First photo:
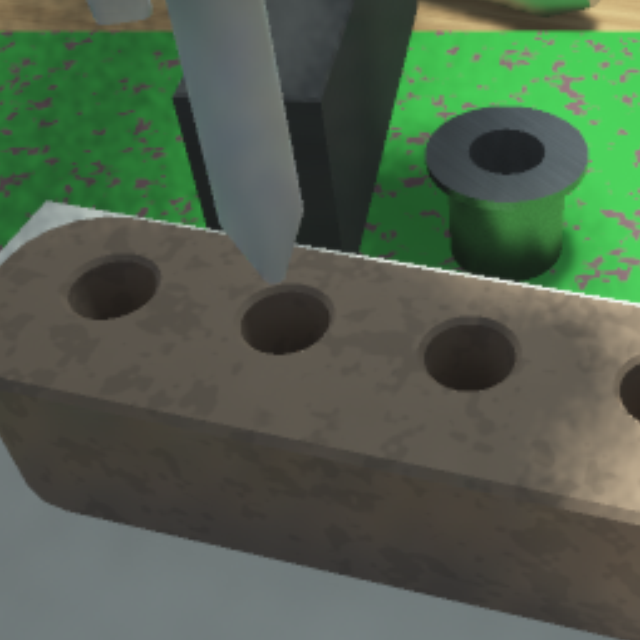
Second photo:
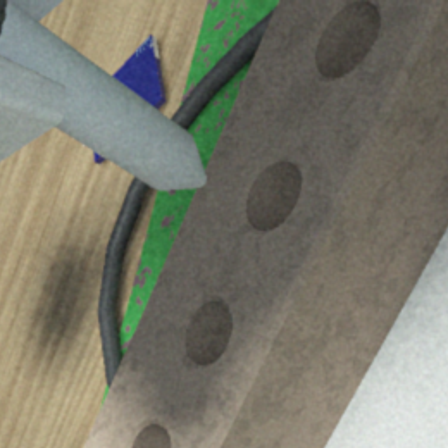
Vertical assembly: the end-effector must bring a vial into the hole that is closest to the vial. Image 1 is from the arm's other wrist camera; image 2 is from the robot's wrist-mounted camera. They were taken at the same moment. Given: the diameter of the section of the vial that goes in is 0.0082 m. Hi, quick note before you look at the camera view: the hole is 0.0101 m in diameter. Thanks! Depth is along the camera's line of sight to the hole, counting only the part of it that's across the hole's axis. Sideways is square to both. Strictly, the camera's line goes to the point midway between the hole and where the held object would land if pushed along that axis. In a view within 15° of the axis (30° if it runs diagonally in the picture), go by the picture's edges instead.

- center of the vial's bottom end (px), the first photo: (275, 278)
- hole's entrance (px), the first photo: (284, 318)
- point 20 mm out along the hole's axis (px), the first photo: (254, 175)
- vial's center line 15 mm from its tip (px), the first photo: (246, 144)
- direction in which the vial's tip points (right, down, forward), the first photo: [0.05, 0.82, 0.57]
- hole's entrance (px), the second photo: (269, 194)
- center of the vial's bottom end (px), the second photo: (200, 180)
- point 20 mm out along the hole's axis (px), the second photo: (168, 146)
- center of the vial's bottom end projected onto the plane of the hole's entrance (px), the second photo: (247, 202)
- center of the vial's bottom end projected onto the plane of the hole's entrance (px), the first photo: (289, 343)
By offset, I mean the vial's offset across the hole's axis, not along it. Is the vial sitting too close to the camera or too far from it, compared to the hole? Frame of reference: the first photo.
Too close
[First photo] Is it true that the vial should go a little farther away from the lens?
Yes
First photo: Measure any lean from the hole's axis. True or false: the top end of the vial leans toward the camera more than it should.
False
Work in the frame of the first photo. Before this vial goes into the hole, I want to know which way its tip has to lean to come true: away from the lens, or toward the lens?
Away from the lens
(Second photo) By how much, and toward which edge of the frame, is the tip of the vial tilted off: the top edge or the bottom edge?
6° toward the bottom edge
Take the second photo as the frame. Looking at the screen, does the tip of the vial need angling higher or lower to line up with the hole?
Higher
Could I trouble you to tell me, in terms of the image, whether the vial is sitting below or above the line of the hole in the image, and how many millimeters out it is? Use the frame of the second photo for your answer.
Below, 2 mm
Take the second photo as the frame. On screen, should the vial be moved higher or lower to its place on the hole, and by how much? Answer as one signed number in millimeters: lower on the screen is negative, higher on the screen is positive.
+2 mm
